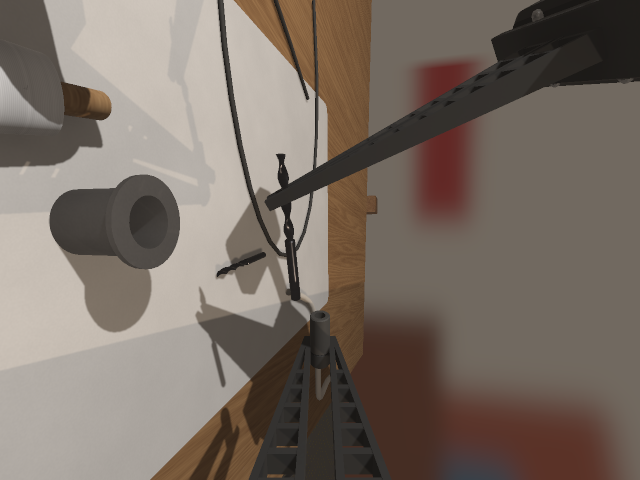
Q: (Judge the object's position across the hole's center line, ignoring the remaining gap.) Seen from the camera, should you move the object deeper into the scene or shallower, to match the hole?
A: Shallower

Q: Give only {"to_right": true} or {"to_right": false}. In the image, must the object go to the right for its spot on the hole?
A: {"to_right": true}

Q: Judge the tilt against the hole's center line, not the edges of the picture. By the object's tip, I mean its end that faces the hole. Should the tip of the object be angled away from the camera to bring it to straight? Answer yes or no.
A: no

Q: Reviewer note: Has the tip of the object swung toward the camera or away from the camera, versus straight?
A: The tip has swung 2° away from the camera.

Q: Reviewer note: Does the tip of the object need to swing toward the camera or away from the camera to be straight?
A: The tip needs to swing 2° toward the camera.

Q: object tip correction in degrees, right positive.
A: -4
